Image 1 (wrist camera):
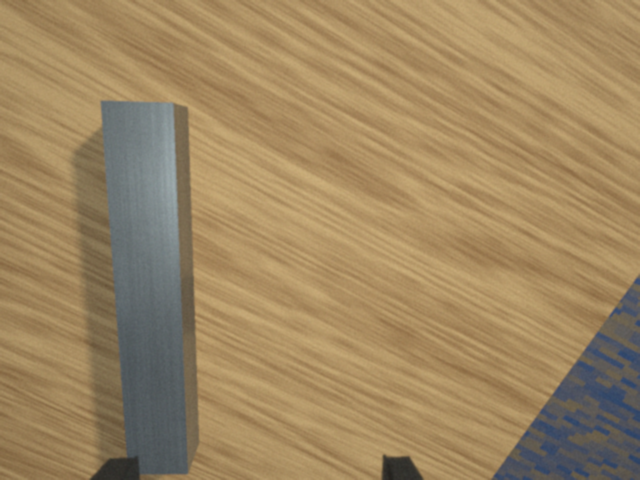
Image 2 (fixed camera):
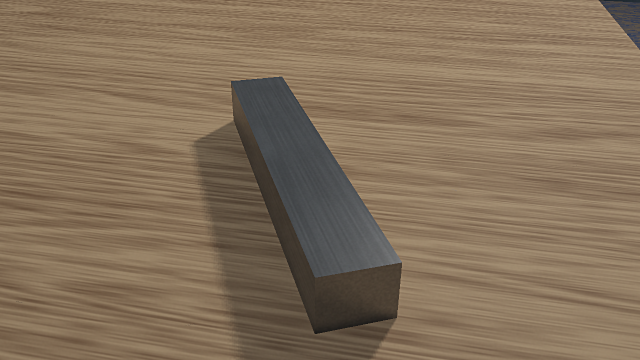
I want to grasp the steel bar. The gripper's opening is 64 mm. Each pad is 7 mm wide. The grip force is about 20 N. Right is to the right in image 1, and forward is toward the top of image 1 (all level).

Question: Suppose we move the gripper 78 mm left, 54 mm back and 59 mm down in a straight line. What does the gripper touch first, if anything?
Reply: Nothing
